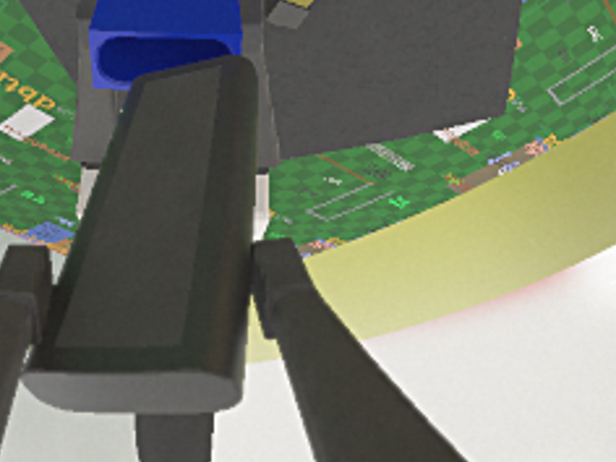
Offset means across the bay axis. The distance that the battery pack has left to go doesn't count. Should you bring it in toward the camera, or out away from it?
In toward the camera
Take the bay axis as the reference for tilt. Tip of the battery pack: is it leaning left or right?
Right.
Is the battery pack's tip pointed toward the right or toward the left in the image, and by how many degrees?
Toward the right, 5°
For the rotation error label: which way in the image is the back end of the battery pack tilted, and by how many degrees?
Left, 5°
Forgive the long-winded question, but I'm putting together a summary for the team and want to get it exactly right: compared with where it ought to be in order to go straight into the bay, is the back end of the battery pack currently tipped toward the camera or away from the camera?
Toward
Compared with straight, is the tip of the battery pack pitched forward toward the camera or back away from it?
The tip is pitched back away from the camera.
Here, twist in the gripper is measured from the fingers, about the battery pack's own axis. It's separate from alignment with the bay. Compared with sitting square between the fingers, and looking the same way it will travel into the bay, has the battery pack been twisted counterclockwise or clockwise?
counterclockwise
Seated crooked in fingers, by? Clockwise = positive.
-19°
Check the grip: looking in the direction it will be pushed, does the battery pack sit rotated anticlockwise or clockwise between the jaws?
It sits rotated anticlockwise between the jaws.
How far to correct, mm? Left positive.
8.2 mm
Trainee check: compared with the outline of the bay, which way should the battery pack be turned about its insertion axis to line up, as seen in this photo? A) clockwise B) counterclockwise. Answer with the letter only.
A
